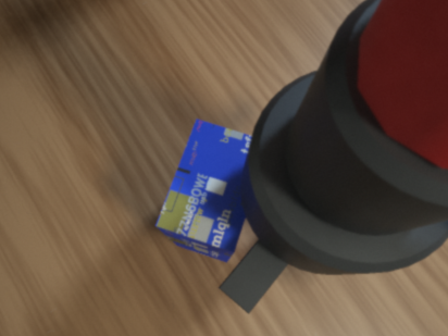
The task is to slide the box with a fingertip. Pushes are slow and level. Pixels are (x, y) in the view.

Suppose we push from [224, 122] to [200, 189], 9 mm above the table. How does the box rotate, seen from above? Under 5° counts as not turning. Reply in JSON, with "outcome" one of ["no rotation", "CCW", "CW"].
{"outcome": "CCW"}
